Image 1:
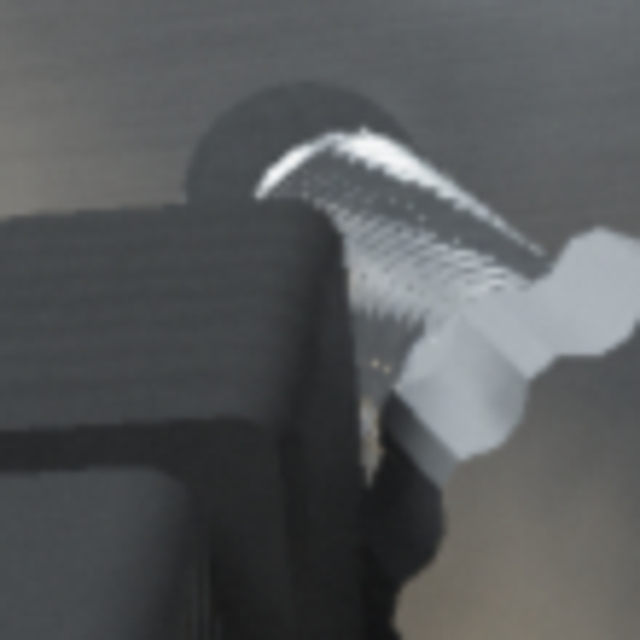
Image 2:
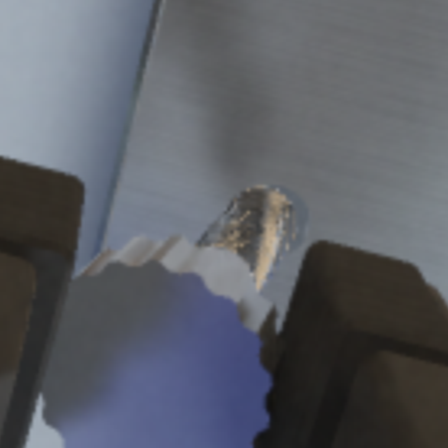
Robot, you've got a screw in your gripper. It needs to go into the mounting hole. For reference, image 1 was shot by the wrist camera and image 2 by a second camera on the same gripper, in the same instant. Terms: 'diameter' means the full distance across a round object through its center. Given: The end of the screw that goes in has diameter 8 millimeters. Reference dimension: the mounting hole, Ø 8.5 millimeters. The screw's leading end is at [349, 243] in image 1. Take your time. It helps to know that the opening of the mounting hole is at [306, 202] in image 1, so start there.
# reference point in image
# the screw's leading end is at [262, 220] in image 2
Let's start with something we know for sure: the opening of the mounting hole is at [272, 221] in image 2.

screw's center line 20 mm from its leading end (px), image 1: [504, 394]
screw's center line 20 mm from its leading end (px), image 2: [221, 277]
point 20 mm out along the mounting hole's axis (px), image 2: [276, 287]
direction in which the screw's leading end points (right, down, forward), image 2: [0.29, -0.15, 0.95]
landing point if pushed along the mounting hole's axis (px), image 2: [262, 211]
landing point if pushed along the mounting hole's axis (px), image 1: [347, 220]
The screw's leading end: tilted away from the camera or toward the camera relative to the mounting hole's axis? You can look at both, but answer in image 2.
away
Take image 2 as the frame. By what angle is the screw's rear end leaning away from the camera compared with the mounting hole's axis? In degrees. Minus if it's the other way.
-3.0
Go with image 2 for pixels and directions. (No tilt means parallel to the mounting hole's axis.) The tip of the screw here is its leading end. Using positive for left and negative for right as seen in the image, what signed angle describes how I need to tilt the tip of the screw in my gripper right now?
11.8°
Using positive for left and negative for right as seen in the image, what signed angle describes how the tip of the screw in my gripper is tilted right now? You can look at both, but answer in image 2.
-11.8°
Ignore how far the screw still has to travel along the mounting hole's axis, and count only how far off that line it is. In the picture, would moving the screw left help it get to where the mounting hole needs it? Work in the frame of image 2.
No
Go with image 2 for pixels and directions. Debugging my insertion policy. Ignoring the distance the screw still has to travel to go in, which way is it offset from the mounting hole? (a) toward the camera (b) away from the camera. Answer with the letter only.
a
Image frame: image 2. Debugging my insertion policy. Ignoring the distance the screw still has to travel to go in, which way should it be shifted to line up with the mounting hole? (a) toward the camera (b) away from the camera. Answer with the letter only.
b
